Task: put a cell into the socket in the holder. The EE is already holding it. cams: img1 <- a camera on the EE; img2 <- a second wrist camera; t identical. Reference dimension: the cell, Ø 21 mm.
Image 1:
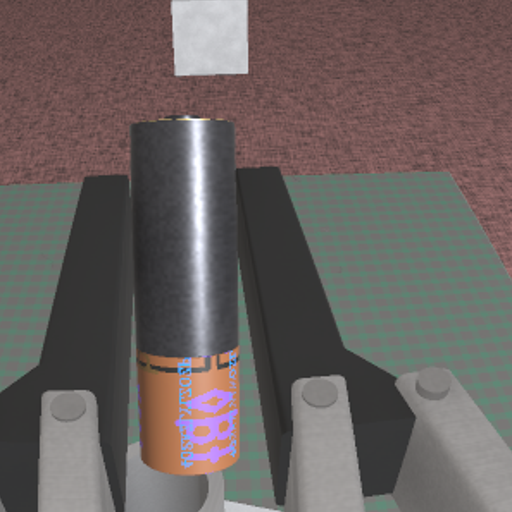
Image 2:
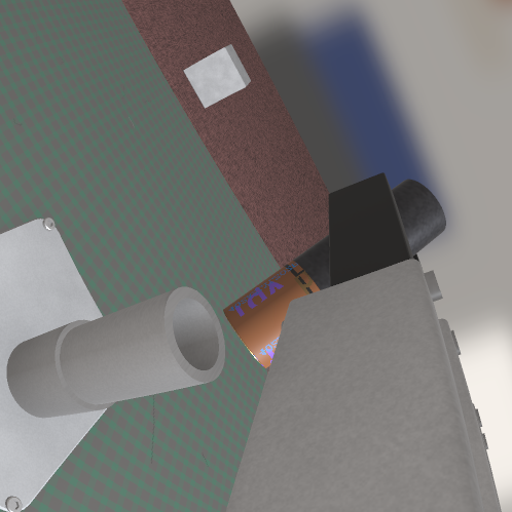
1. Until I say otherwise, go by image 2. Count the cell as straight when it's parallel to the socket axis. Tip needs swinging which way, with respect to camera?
Away from the camera.
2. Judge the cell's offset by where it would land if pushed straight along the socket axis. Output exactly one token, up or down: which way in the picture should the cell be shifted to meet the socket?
up
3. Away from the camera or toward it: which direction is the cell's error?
Away from the camera.
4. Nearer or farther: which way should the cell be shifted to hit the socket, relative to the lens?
Nearer
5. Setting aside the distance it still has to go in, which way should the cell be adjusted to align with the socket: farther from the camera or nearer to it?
Nearer
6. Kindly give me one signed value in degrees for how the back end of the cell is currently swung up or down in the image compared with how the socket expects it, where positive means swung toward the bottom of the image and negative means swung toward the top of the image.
-18°
